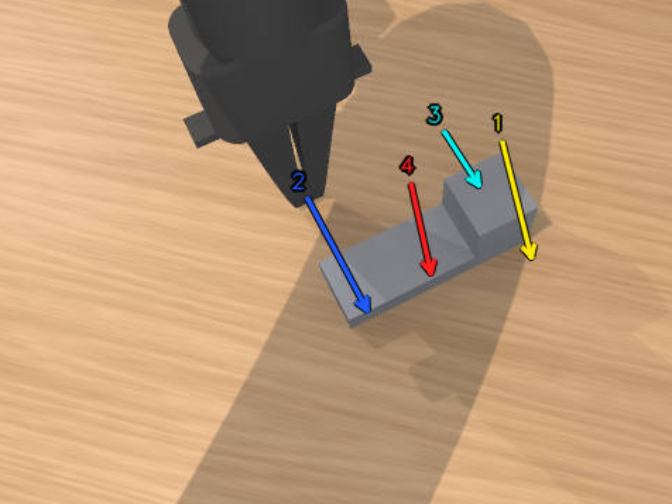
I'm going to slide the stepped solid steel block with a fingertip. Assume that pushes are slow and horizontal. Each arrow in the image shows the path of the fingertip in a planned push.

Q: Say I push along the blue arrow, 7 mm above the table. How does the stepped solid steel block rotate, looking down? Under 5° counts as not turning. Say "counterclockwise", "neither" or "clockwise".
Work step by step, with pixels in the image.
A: The push goes from (307, 198) to (367, 310).
In the image, it goes mostly down.
The center of mass is at (447, 234). Projected to the push's height, it's at (446, 241).
The push's line passes left of the center of mass.
Pushing down, left of the center of mass, turns it counterclockwise.
Answer: counterclockwise
